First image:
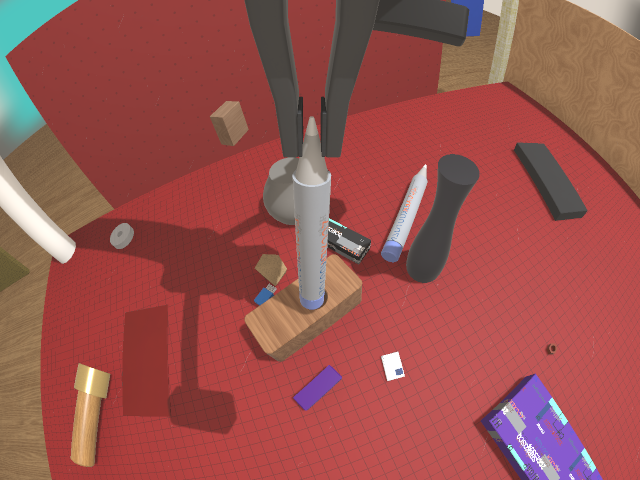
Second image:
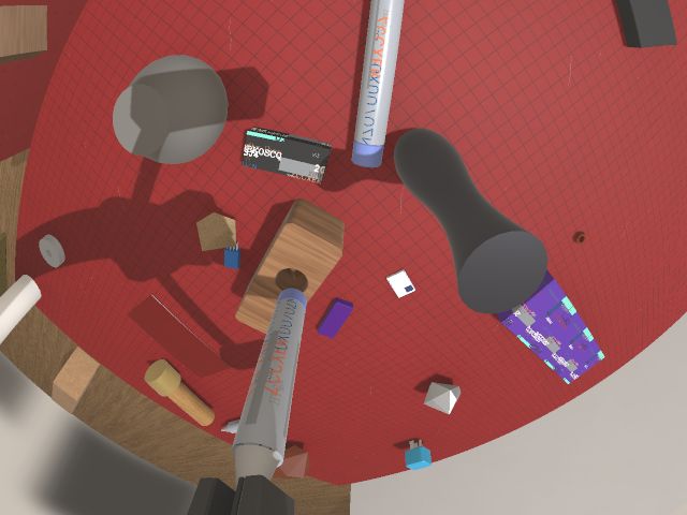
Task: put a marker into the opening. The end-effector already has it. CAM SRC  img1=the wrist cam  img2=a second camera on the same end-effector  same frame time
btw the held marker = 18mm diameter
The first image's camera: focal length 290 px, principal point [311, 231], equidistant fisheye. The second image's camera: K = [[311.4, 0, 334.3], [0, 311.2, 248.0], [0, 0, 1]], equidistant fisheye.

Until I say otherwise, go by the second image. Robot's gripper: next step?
Tilt the marker's rear end 12° away from the camera, pivoting on its leading end. Shift the marker 3.7 mm left and 5.2 mm towards the camera. Then push it straight in.
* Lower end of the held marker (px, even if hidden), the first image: [311, 299]
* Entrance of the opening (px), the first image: [314, 296]
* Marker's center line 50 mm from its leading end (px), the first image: [311, 258]
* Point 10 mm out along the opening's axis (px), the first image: [312, 292]
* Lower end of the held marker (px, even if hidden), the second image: [292, 300]
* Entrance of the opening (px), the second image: [291, 282]
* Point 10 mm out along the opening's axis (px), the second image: [288, 292]
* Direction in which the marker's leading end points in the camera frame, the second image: [0.00, -0.34, 0.94]
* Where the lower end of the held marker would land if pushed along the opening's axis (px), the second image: [295, 289]
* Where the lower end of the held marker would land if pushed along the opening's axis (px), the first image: [313, 304]
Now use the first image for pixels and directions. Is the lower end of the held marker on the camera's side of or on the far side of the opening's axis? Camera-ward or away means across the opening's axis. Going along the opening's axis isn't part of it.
Camera's side
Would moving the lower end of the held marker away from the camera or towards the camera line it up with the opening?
Away
